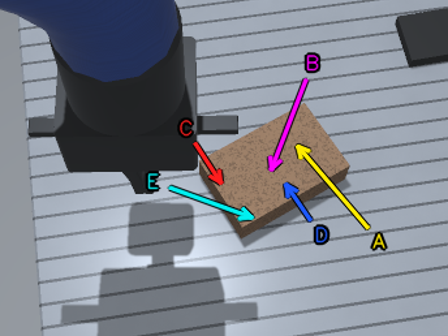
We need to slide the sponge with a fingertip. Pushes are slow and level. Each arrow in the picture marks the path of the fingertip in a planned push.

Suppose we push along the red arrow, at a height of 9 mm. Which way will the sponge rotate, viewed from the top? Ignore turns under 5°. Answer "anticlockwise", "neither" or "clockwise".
anticlockwise
